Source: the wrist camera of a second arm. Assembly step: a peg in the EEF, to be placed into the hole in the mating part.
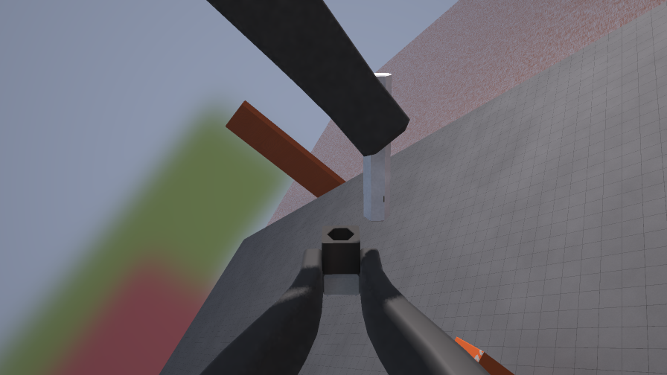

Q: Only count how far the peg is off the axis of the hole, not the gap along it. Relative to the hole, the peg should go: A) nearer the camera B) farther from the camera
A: A

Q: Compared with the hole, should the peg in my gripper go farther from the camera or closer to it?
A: It should go closer to the camera.

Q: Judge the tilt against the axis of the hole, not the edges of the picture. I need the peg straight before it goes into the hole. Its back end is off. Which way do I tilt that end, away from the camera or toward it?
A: Toward the camera.

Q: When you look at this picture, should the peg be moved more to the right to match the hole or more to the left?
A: left
